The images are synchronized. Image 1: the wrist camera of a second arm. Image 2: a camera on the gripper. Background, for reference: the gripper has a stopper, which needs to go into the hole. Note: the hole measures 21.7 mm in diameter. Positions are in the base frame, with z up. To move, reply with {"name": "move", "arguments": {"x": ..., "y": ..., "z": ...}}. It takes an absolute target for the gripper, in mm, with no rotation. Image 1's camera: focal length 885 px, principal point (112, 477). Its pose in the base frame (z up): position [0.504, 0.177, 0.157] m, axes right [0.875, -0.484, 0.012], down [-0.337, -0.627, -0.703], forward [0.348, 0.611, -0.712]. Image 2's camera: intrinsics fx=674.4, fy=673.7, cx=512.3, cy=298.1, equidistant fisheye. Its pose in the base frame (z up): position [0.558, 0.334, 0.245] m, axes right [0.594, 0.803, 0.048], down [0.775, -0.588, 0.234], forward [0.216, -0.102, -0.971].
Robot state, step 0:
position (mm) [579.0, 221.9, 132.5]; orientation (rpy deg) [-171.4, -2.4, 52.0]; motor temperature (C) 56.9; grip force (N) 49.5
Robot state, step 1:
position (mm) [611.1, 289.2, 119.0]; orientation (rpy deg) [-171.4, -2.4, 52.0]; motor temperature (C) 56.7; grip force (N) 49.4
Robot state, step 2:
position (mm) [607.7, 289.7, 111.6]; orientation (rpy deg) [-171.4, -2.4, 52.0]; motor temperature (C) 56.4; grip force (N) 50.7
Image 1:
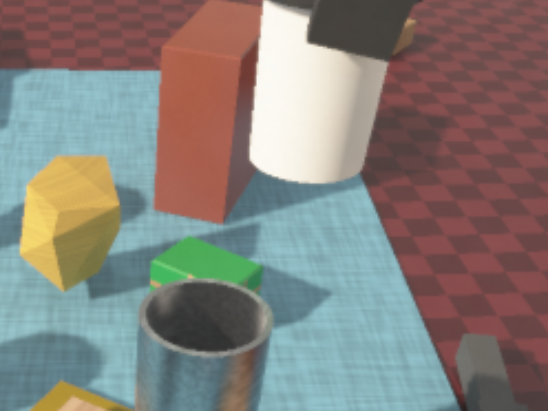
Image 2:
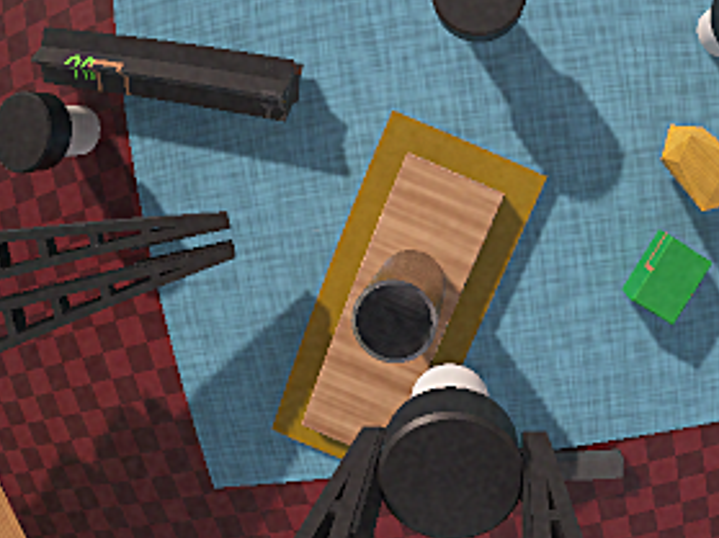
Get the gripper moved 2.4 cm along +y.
{"name": "move", "arguments": {"x": 607.7, "y": 313.7, "z": 111.6}}
